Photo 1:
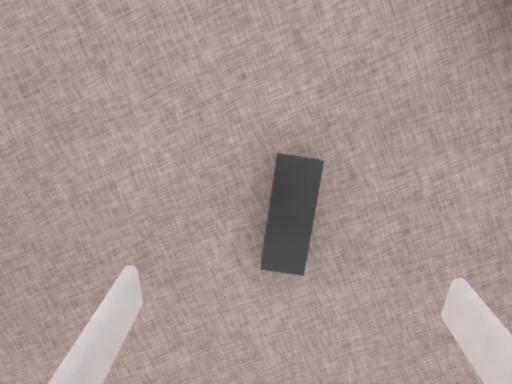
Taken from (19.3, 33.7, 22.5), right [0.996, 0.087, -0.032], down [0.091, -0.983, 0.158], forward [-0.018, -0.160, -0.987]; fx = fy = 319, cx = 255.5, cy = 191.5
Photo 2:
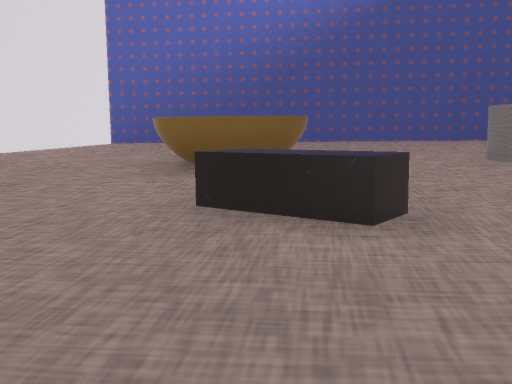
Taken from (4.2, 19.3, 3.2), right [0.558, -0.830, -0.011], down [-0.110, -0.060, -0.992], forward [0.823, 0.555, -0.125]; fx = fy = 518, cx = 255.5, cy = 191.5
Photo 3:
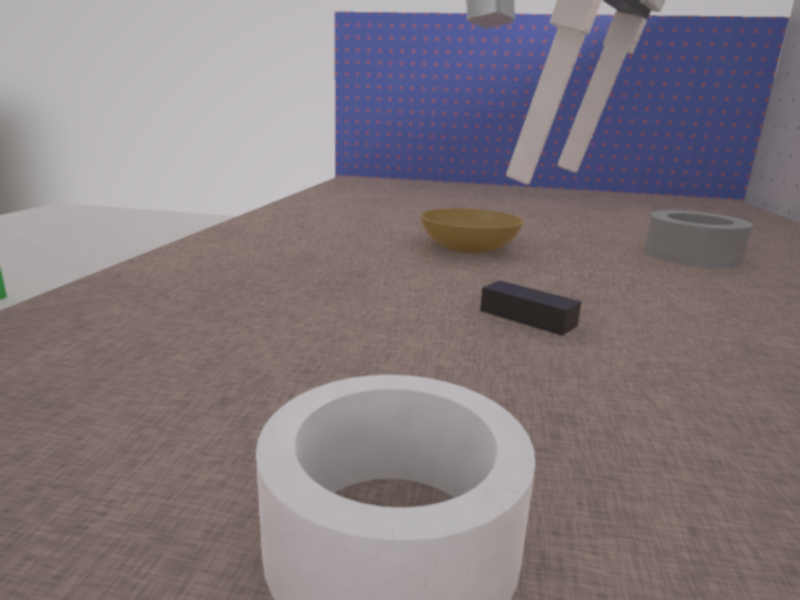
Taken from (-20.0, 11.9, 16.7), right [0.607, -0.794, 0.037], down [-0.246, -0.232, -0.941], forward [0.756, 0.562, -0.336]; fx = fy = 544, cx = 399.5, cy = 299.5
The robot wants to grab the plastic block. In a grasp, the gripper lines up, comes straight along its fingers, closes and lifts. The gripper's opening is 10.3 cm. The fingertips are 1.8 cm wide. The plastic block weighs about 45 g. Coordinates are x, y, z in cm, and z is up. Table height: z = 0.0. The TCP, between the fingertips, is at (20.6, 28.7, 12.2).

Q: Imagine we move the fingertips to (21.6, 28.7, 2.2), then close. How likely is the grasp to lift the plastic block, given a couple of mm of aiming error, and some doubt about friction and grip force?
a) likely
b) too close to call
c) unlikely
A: b

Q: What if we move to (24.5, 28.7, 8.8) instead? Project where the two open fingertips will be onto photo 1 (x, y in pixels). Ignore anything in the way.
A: (256, 259) and (490, 267)

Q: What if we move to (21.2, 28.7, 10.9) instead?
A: (168, 270) and (439, 281)

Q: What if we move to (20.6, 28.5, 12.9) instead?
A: (133, 301) and (454, 315)

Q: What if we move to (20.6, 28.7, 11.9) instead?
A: (145, 281) and (438, 293)

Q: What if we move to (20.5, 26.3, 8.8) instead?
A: (164, 301) and (390, 311)

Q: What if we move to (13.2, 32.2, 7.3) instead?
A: (30, 157) and (242, 163)

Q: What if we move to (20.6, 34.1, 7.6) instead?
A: (183, 132) and (409, 138)
